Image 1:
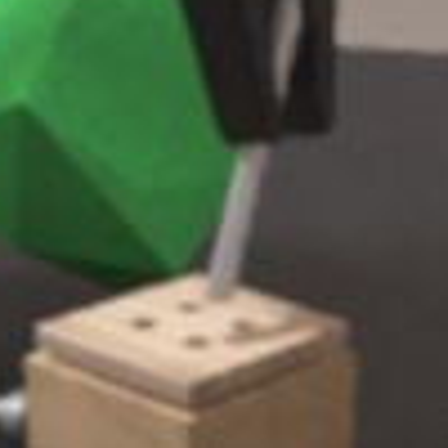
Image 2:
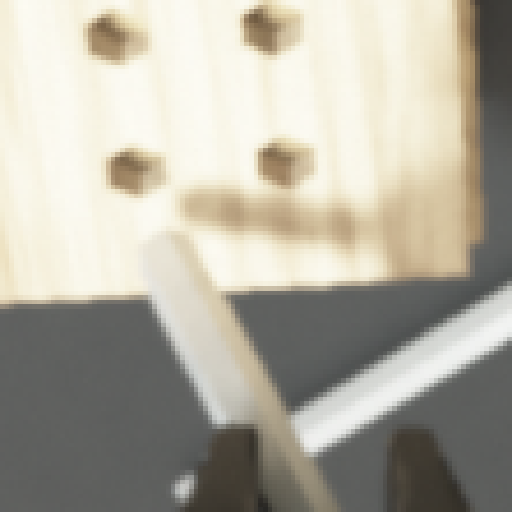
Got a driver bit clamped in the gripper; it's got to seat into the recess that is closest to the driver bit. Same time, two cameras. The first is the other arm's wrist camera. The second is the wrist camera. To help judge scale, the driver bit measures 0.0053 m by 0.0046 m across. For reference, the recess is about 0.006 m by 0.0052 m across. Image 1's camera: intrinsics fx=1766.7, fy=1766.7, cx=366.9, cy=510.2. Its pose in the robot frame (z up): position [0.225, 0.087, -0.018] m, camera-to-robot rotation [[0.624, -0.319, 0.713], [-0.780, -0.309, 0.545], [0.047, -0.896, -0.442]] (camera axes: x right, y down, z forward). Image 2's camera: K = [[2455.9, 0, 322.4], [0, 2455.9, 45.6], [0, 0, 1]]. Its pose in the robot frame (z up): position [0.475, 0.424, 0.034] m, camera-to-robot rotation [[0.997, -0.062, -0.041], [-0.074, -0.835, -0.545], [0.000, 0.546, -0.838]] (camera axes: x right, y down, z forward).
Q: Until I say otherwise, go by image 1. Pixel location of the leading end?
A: (216, 302)
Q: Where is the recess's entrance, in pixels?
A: (197, 341)
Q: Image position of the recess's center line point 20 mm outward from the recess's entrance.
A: (197, 238)
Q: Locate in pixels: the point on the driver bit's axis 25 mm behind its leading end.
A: (250, 169)
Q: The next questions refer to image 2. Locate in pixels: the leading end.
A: (162, 249)
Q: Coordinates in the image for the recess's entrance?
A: (136, 173)
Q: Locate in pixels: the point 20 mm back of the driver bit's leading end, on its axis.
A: (238, 395)
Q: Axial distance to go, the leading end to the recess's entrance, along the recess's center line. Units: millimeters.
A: 7.8 mm
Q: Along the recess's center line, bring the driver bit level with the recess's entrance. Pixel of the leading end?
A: (167, 194)
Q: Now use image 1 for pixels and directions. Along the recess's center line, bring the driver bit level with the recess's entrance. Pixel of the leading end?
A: (215, 342)
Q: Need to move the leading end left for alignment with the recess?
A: Yes
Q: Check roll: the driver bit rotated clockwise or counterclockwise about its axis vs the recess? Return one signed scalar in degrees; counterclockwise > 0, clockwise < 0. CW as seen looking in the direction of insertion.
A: -6
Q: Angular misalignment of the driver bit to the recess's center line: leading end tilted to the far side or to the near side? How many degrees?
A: 15° to the near side
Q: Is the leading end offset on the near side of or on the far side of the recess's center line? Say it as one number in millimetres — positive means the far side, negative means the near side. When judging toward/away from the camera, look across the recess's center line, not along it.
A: 0.0
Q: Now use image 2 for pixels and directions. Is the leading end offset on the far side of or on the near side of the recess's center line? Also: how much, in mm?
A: 2.0 mm to the far side
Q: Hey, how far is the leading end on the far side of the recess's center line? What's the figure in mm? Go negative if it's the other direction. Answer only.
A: 2.0
